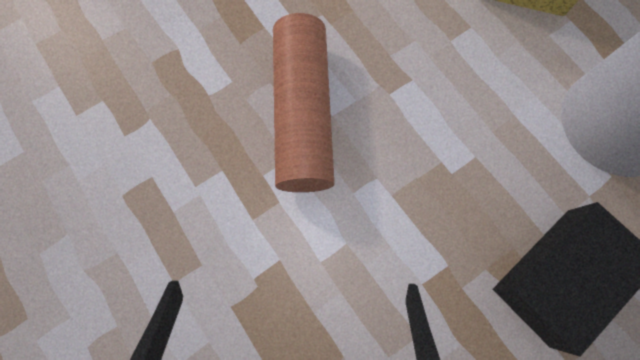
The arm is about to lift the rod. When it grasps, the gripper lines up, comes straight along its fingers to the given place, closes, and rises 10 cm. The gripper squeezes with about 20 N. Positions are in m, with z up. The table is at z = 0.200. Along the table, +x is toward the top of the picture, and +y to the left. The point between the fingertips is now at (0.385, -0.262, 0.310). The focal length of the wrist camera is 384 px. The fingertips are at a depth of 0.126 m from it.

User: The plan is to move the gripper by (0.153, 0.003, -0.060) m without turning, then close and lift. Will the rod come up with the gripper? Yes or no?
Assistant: No

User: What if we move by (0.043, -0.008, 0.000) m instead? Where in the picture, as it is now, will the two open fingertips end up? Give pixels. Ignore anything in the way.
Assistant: (213, 164) and (421, 166)

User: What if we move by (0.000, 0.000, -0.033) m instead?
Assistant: (210, 287) and (390, 290)

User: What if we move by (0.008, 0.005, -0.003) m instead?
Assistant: (171, 265) and (389, 268)

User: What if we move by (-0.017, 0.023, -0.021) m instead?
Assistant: (134, 335) and (334, 338)

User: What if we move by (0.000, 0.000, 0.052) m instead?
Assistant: (85, 293) and (463, 299)

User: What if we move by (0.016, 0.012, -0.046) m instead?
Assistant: (194, 250) and (356, 252)

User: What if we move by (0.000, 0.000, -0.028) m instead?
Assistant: (206, 288) and (392, 290)

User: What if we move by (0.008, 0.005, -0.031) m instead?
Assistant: (197, 267) and (378, 270)
